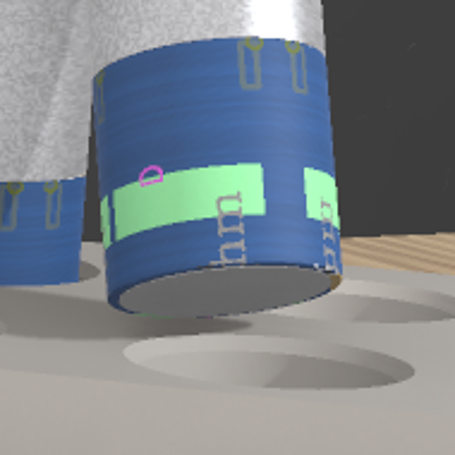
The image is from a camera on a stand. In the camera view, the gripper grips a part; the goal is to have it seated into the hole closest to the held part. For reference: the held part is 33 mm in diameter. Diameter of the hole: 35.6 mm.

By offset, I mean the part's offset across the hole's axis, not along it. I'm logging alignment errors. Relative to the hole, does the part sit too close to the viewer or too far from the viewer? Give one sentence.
It sits too far from the viewer.
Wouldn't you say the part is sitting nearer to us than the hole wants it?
No
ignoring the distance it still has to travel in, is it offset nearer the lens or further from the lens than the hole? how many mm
further from the lens, 15.7 mm
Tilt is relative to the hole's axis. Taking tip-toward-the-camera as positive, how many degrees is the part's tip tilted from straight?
22 degrees
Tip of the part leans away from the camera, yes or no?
No
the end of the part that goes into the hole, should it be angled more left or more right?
left
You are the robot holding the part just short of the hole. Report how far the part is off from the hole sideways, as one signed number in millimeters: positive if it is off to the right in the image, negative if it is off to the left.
-6.8 mm
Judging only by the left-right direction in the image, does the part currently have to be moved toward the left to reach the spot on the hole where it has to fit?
No
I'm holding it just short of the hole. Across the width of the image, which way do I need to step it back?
To the right.
